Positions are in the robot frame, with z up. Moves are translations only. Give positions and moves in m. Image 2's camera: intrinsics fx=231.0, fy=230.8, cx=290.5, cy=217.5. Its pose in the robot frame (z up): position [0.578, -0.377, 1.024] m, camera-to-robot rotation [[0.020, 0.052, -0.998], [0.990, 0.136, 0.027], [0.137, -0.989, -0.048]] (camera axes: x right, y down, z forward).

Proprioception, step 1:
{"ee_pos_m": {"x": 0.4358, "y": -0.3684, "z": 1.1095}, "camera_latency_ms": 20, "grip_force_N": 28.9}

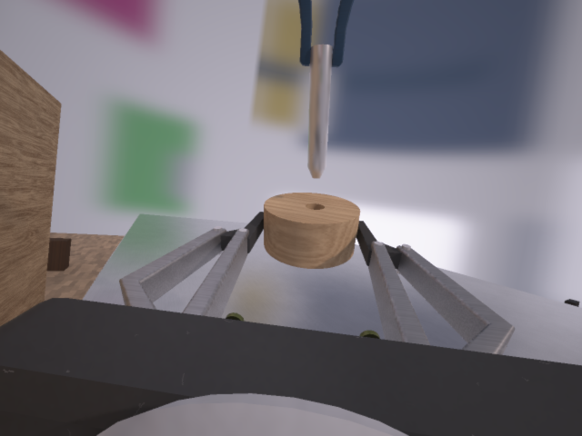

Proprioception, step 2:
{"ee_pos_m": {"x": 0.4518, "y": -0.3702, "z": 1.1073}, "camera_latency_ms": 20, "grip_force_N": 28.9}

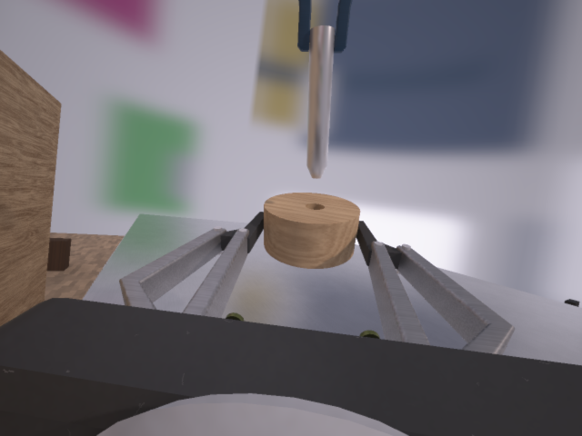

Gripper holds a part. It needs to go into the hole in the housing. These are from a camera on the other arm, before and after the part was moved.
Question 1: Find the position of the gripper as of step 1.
{"x": 0.4358, "y": -0.3684, "z": 1.1095}

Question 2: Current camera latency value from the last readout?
20 ms

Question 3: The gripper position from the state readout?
{"x": 0.4518, "y": -0.3702, "z": 1.1073}

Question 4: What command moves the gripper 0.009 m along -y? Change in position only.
{"x": 0.0000, "y": -0.0090, "z": 0.0000}
